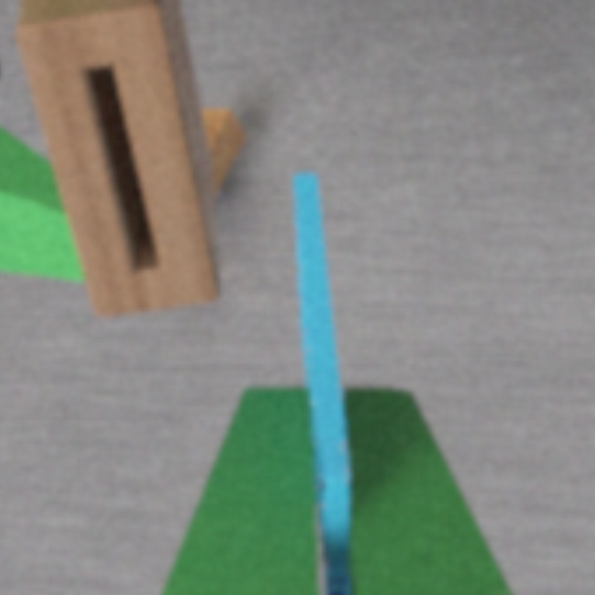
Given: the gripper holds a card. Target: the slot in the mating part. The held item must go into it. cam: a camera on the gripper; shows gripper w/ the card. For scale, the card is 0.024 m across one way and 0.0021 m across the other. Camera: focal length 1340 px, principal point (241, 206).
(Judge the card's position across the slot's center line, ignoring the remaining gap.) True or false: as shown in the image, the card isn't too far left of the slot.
True

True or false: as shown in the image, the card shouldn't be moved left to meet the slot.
False

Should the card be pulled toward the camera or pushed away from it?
pulled

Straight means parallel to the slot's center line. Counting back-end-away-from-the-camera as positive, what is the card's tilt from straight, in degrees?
12 degrees

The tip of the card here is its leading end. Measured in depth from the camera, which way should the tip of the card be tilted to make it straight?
Away from the camera

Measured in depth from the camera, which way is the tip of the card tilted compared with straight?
Toward the camera

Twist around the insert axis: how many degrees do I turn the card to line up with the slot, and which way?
4°, counterclockwise

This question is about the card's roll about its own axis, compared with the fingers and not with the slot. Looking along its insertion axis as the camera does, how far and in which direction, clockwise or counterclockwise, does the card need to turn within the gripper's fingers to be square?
It needs to turn 4° clockwise in the fingers.

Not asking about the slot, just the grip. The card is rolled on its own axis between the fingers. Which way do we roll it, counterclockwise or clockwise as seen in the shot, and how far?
Clockwise, 4°

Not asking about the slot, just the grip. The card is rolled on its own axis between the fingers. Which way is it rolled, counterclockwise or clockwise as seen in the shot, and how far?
Counterclockwise, 4°
